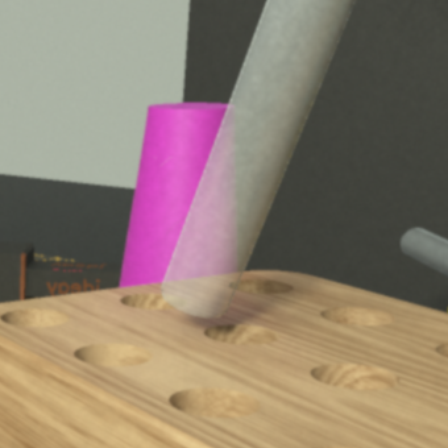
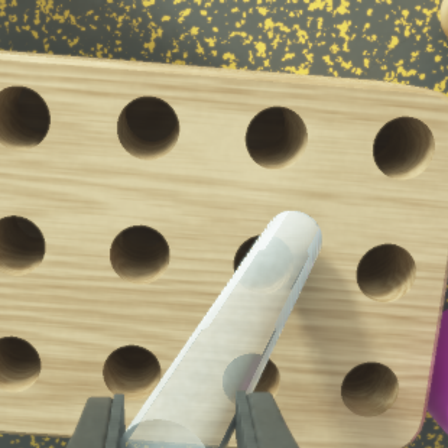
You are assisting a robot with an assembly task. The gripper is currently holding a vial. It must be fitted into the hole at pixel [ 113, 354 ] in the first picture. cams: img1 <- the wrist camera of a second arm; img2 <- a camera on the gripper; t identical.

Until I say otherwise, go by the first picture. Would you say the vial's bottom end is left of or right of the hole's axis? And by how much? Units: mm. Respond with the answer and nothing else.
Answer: 12.1 mm right
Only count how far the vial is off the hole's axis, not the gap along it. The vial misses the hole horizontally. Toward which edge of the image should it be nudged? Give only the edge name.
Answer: left
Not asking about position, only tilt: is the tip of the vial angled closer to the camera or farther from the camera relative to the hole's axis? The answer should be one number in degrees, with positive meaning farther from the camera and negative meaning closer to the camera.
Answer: 8
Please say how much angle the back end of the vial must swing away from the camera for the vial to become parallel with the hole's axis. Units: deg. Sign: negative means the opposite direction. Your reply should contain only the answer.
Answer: 8
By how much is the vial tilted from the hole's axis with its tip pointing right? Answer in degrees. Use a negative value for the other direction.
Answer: -15
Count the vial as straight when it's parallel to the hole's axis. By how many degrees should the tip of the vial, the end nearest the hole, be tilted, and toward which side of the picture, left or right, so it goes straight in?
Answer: 15° to the right
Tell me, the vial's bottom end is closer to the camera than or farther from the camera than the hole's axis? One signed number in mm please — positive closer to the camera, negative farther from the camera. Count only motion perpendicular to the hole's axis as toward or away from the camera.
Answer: -14.9
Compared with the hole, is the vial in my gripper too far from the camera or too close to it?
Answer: It's too far from the camera.
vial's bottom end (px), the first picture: (192, 303)
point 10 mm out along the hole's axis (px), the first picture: (116, 292)
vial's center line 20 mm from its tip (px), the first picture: (236, 190)
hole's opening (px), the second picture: (276, 138)
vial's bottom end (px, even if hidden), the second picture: (294, 237)
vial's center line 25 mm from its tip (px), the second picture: (270, 278)
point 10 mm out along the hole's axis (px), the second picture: (281, 143)
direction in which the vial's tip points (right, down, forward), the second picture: [0.27, -0.39, 0.88]
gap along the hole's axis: 5.0 mm
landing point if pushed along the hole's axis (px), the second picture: (291, 233)
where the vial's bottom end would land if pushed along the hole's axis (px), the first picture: (190, 332)
